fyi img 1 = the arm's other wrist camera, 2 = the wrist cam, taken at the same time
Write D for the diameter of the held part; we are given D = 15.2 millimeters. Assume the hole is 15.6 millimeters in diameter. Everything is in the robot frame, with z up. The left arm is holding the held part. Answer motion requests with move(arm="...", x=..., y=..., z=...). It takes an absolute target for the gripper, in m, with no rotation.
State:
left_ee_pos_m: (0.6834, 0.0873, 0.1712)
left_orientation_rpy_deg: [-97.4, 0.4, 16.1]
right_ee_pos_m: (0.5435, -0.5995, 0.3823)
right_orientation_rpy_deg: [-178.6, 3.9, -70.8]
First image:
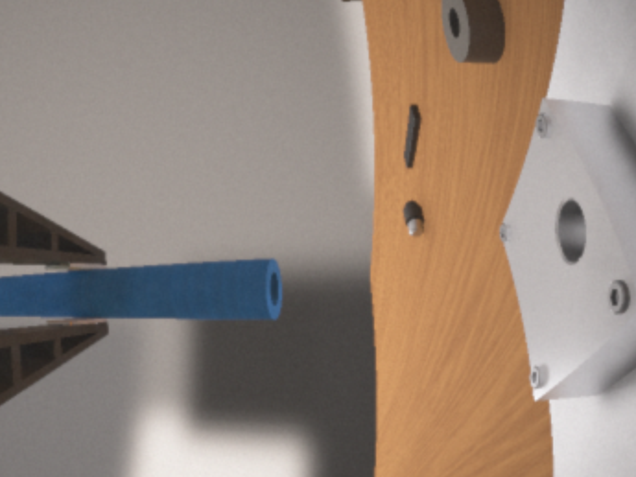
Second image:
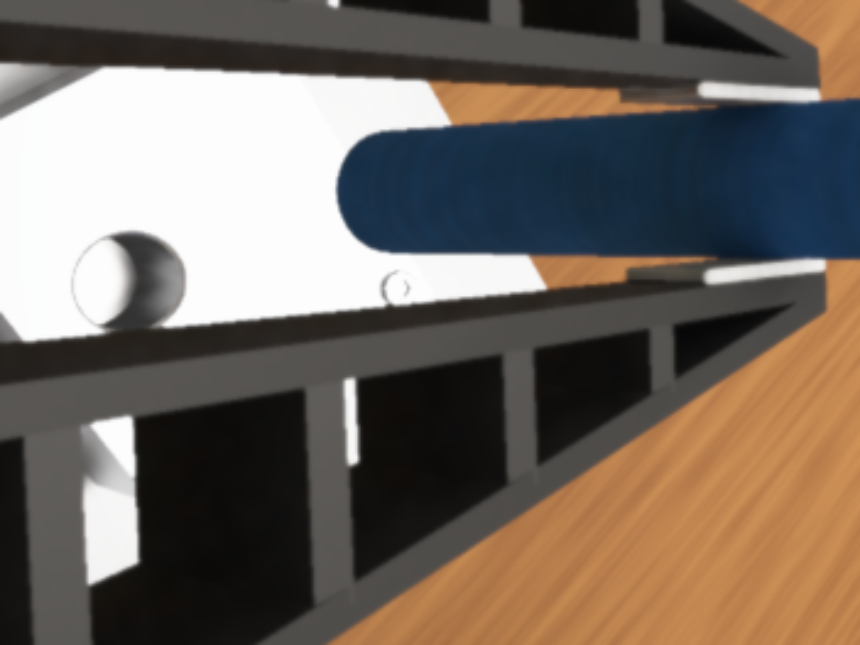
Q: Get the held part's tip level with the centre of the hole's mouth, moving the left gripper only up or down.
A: move(arm="left", x=0.6834, y=0.0873, z=0.0903)

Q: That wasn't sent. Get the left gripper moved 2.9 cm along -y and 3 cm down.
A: move(arm="left", x=0.6834, y=0.0583, z=0.1412)
